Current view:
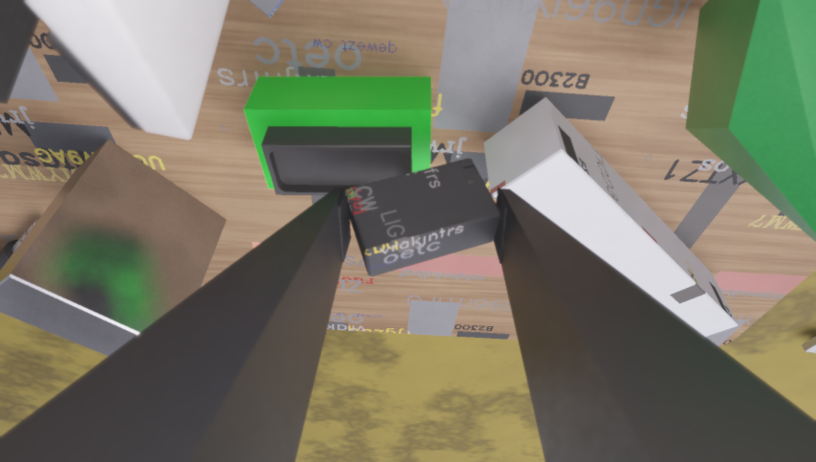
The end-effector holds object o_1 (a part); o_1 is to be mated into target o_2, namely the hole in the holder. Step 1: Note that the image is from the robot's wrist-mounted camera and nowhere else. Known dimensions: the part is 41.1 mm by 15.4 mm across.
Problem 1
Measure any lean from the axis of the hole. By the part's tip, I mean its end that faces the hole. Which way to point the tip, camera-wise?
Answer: Away from the camera.

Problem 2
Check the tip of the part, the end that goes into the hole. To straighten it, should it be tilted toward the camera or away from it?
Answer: Away from it

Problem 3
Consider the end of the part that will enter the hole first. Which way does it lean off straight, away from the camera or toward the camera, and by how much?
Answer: Toward the camera, 5°

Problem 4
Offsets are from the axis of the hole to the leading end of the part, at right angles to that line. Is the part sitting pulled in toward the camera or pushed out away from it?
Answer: Pulled in toward the camera, 4.3 mm.

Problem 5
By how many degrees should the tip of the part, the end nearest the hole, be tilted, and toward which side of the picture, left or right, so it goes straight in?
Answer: 21° to the right

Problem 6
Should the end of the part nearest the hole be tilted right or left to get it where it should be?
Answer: right

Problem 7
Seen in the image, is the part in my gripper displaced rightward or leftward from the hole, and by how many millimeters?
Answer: Rightward, 22.9 mm
